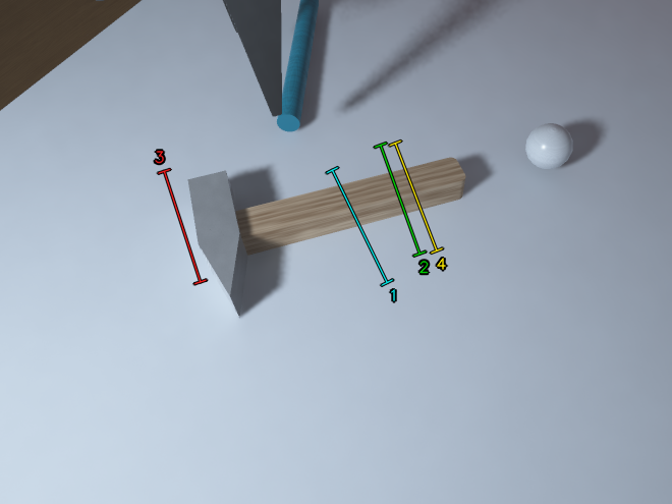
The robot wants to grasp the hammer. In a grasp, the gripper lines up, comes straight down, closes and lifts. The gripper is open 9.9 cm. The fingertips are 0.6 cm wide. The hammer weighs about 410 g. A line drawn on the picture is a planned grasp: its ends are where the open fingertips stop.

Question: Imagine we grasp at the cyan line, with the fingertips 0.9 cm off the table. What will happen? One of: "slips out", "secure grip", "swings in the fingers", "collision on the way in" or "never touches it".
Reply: swings in the fingers
